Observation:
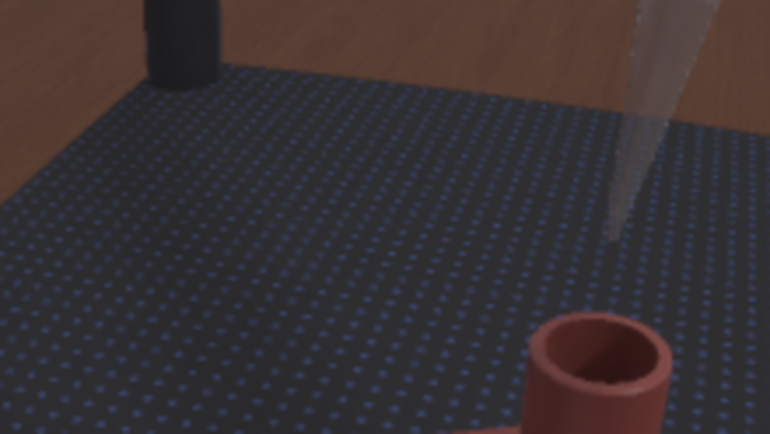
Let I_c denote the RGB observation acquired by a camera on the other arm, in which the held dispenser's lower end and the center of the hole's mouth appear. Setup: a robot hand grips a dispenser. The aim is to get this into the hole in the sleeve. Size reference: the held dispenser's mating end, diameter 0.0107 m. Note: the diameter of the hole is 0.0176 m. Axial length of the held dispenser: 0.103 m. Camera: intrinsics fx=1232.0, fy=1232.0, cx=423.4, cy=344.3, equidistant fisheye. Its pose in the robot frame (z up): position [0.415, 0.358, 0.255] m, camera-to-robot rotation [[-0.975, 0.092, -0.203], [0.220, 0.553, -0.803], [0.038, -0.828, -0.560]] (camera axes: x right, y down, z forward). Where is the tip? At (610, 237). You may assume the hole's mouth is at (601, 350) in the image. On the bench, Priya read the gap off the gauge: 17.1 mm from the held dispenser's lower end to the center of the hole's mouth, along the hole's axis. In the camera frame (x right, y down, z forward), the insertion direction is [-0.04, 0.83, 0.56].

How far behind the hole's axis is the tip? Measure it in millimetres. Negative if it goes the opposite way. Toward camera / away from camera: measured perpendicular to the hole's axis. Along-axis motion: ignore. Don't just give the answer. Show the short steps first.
Tip at (610, 237), hole at (601, 350)
Gap along the axis ≈ 17.1 mm
Pushed straight in, it lands at (596, 335)
Its miss has a component of 14.4 px away from the viewer
Scale that way ≈ 3.6 px/mm
Offset = 14.4 / 3.6 = 4.0 mm
=> 4.0
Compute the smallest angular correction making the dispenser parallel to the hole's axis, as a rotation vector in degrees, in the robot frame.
[1, 8, 0]
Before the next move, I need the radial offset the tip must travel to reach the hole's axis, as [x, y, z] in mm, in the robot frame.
[0.7, 4.1, 0.0]
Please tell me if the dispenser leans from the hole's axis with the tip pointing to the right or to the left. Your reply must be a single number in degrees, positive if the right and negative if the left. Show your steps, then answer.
Tip at (610, 237)
30 mm back along its center line: (665, 48)
If it were straight, that would be at (633, 44)
The difference has a component of 31.4 px to the right
At about 7.37 px/mm, that's 31.4 / 7.37 = 4.3 mm
Its top leans asin(4.3 / 30) = 8° that way, so its tip points to the left
=> -8
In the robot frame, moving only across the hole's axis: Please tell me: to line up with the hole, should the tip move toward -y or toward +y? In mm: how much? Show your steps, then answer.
Move to the right ≈ 1.0 mm, along [-0.91, 0.41, 0.00]
Move away from the viewer ≈ -4.0 mm, along [-0.41, -0.91, 0.00]
y: 1.0 × 0.41 + -4.0 × -0.91 = 4.0 mm
=> +y, 4.0 mm
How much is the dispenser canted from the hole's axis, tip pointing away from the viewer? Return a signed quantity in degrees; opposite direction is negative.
-2
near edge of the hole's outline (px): (597, 383)
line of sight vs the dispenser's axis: 64 degrees
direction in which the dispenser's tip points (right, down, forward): [-0.18, 0.82, 0.54]
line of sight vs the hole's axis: 57 degrees
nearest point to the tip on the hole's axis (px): (615, 251)
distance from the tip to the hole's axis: 4.1 mm
